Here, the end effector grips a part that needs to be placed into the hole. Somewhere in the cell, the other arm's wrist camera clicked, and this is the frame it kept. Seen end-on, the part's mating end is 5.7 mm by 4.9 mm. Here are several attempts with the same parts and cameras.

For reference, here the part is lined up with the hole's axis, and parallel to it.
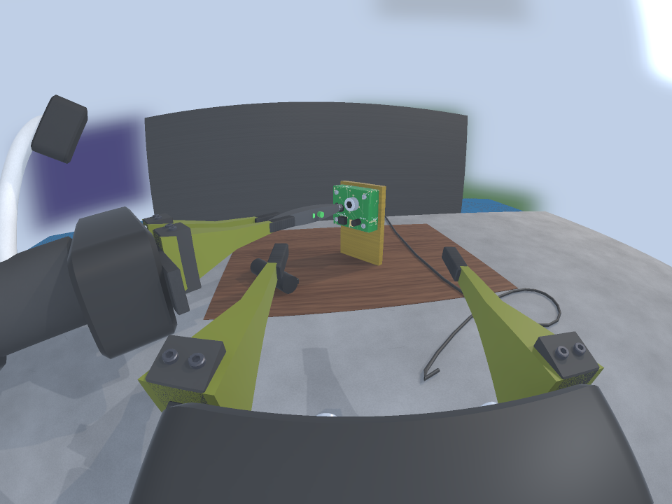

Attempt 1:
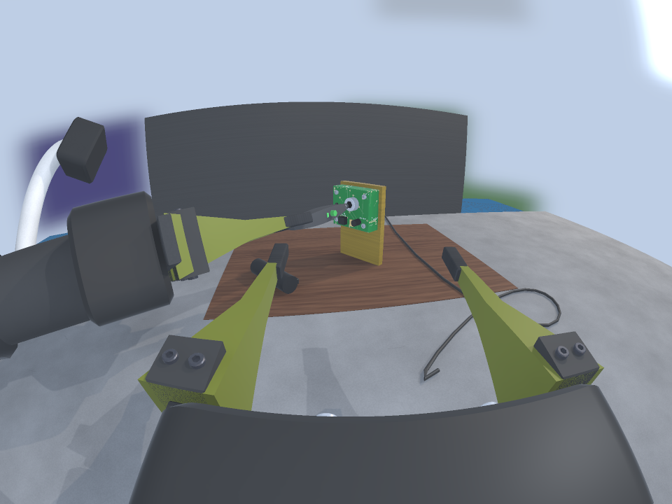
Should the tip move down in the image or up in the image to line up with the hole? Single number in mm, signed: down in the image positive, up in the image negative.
0

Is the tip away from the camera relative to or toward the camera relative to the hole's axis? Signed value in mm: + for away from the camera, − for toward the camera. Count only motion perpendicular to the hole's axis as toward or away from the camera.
-1

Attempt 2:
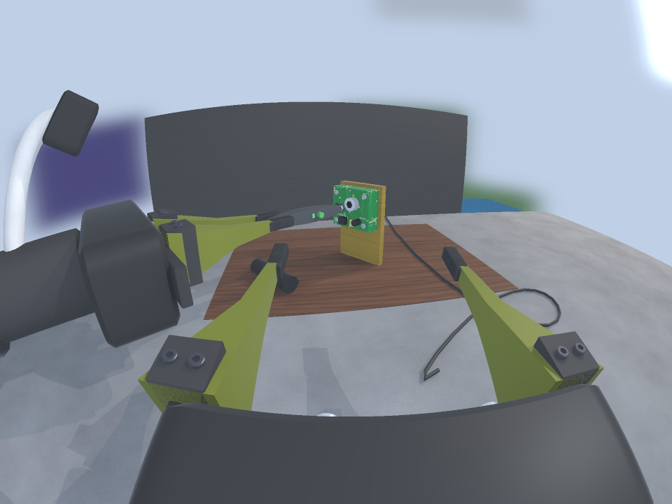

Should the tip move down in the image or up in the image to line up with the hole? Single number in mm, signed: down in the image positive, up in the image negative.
-1

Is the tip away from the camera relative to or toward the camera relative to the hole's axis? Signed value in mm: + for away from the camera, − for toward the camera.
1

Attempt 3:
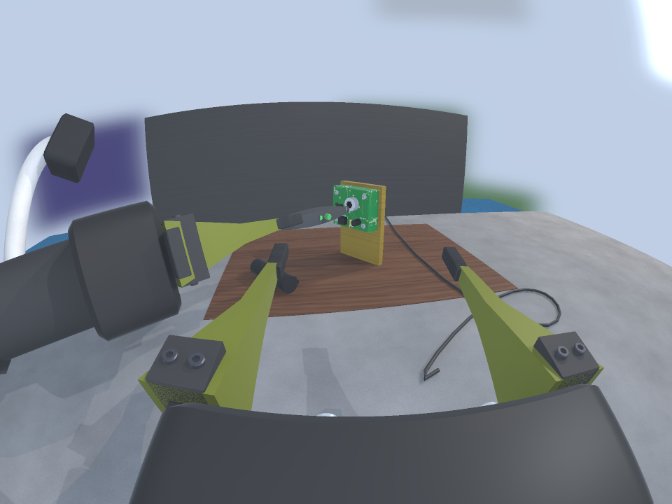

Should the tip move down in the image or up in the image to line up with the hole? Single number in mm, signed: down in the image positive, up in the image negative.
-3

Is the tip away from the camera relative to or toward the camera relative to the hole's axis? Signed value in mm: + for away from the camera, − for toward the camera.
-4

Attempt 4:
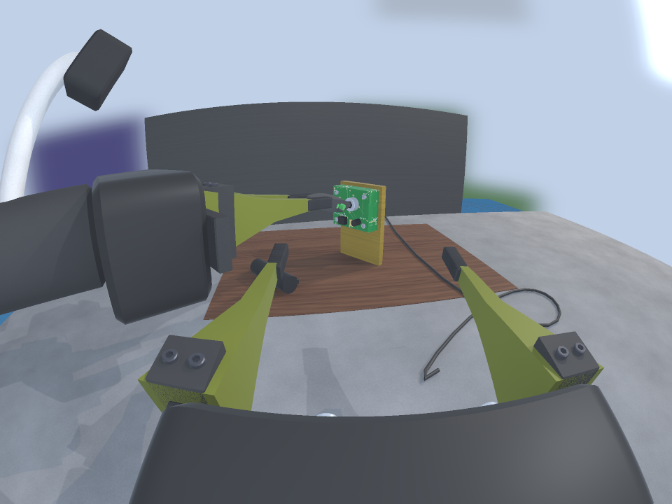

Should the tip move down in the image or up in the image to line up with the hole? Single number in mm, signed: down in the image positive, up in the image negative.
0

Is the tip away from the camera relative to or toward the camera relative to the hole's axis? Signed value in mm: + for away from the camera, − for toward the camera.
0

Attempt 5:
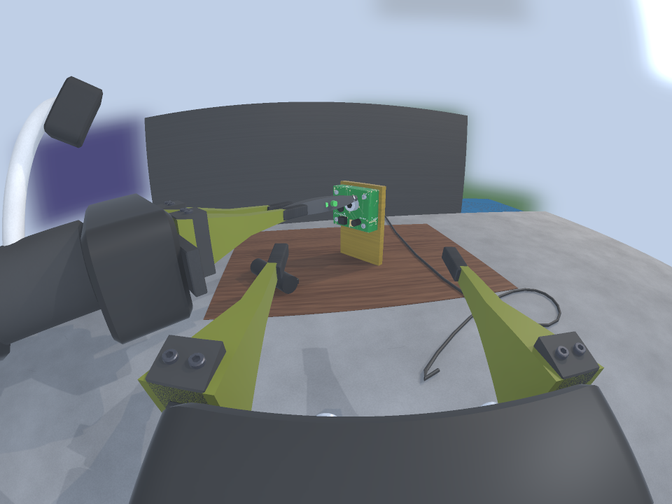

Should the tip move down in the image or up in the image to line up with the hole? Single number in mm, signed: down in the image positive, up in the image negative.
5

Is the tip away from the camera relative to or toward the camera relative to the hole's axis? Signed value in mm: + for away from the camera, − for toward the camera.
-12

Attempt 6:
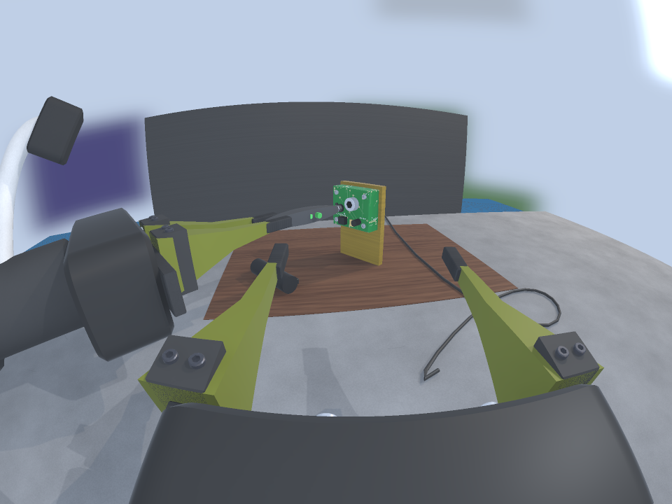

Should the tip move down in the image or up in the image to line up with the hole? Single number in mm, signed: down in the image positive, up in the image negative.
-1

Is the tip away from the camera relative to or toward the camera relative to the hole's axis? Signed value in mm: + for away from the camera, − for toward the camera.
-1

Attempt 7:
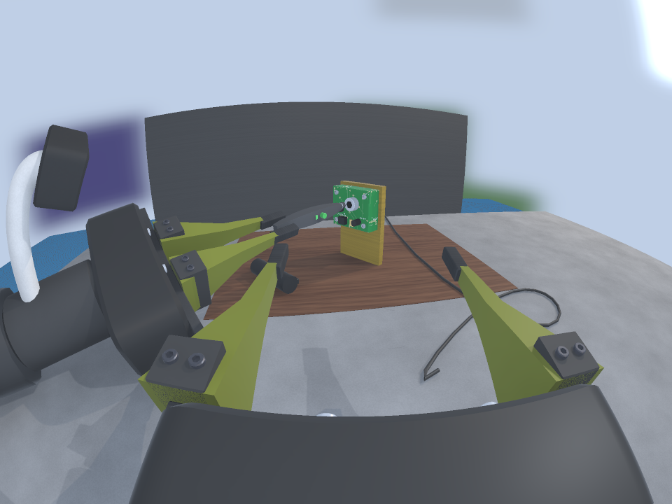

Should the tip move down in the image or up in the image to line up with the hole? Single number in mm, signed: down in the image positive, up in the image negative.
1

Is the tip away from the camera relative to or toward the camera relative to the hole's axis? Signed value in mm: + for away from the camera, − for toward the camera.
3
